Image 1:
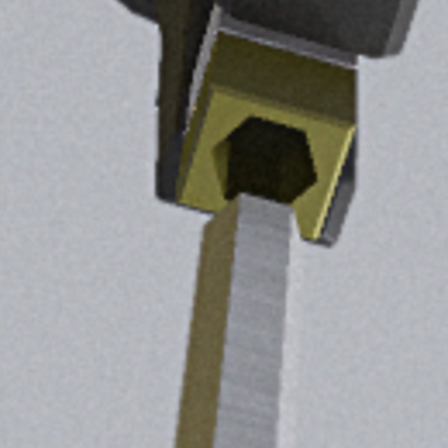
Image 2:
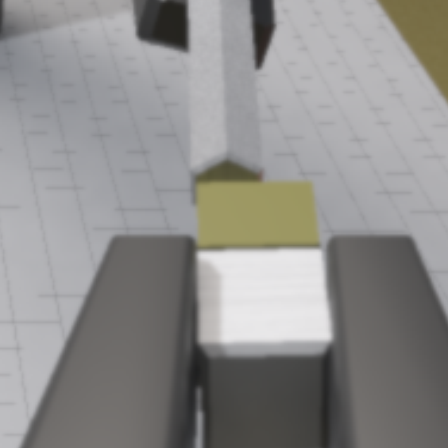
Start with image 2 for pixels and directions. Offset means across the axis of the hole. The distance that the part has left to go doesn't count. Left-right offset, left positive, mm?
2 mm

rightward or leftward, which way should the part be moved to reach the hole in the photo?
rightward
